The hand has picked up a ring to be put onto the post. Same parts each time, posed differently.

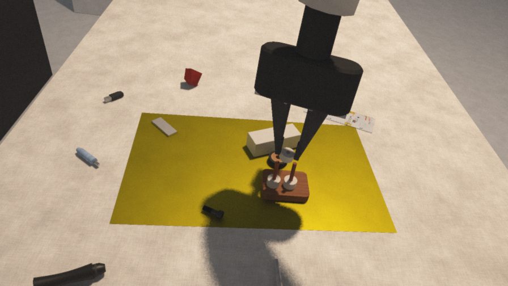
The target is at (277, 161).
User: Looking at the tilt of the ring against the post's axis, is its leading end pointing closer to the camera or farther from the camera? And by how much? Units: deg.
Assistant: 3° farther

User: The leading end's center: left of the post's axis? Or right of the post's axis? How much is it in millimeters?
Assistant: 11.0 mm right
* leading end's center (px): (286, 158)
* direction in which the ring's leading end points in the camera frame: [-0.20, 0.70, 0.69]
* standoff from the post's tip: 10.3 mm

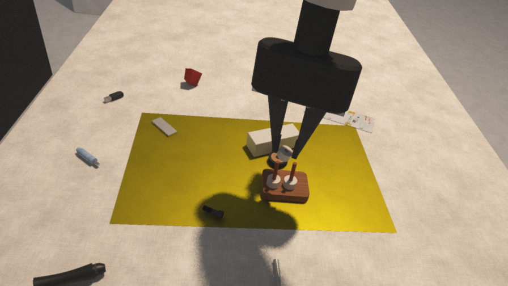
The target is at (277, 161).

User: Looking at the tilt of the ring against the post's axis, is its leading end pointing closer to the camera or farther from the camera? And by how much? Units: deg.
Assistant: 2° farther

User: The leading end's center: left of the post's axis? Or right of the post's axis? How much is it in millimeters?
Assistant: 5.8 mm right
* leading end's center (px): (282, 156)
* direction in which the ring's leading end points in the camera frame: [-0.39, 0.64, 0.66]
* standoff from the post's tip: 18.4 mm

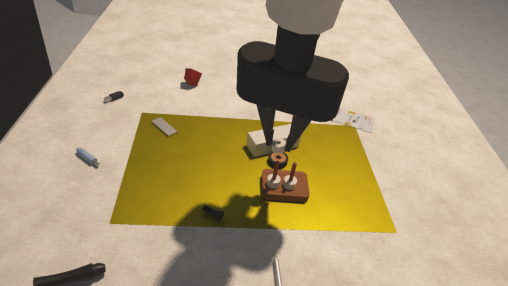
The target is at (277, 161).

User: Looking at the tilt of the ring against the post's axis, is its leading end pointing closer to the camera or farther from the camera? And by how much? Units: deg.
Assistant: 0°

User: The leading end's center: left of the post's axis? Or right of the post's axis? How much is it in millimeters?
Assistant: 1.9 mm left
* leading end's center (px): (279, 149)
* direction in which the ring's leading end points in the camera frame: [0.07, 0.78, 0.62]
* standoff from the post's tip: 22.9 mm

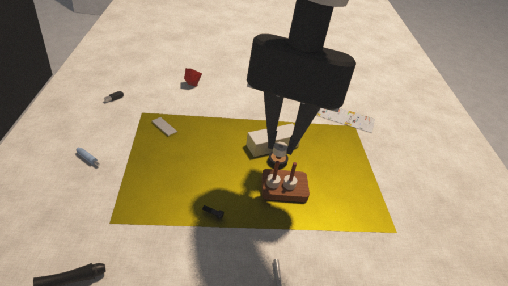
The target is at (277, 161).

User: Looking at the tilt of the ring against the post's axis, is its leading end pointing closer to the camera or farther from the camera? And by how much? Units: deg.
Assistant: 0°

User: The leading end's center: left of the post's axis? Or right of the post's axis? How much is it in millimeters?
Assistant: 0.0 mm
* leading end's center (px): (279, 152)
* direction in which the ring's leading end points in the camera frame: [-0.11, 0.75, 0.65]
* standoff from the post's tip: 18.8 mm

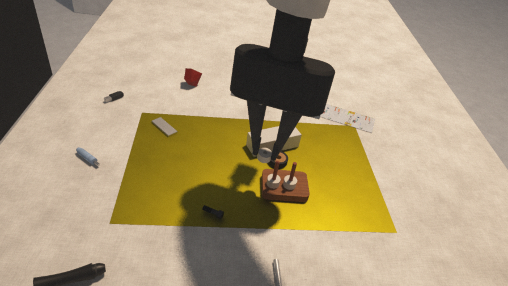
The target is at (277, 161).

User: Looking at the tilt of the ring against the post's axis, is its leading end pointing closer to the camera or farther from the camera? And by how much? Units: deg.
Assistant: 3° farther

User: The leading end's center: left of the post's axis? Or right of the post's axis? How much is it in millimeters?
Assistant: 21.2 mm left
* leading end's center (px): (263, 158)
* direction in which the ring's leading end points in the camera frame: [-0.15, 0.71, 0.69]
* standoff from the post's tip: 0.8 mm

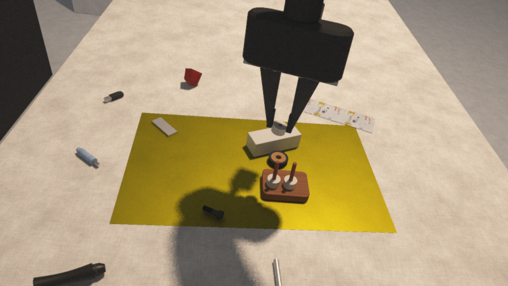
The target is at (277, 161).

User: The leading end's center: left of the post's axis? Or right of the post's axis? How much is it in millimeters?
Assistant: 8.5 mm left
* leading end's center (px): (277, 131)
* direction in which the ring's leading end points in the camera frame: [-0.24, 0.73, 0.63]
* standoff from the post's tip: 49.8 mm

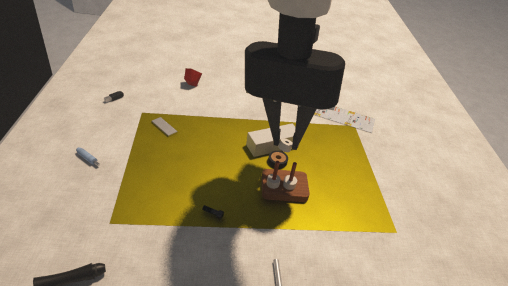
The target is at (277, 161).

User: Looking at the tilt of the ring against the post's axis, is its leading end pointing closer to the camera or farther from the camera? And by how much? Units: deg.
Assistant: 15° closer

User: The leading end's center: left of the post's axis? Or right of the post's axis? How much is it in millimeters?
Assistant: 5.3 mm right
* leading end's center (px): (284, 148)
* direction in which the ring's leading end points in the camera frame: [-0.35, 0.82, 0.44]
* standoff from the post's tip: 3.5 mm

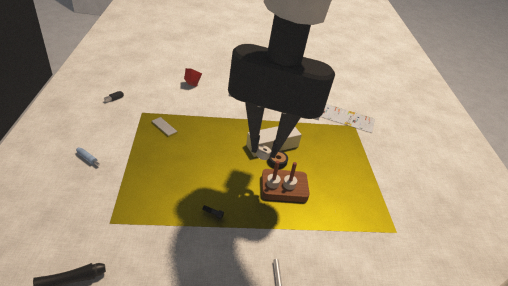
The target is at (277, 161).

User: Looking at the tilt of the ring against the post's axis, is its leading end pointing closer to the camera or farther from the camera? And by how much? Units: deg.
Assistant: 10° closer

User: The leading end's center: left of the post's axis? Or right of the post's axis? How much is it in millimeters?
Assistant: 24.5 mm left
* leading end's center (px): (262, 155)
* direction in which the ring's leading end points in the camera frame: [-0.35, 0.79, 0.51]
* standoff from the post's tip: 2.9 mm
